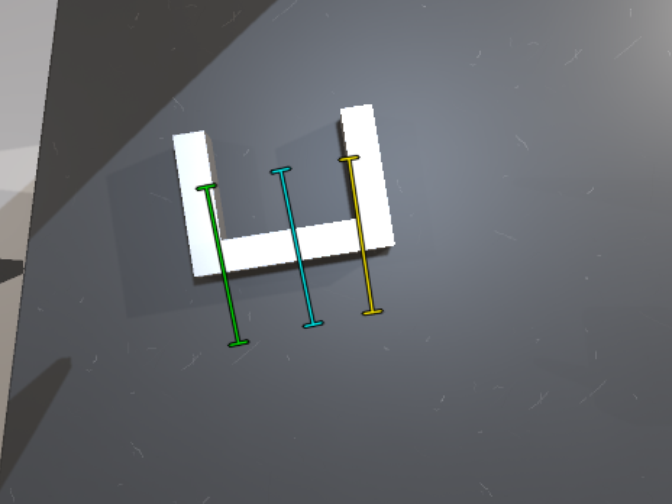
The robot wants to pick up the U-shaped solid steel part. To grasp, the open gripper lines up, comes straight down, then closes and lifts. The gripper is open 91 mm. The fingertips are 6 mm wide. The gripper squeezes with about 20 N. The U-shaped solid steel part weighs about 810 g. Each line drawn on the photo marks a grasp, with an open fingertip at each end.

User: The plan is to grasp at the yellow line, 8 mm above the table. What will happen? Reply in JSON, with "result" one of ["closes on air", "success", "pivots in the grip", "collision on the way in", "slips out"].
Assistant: {"result": "collision on the way in"}
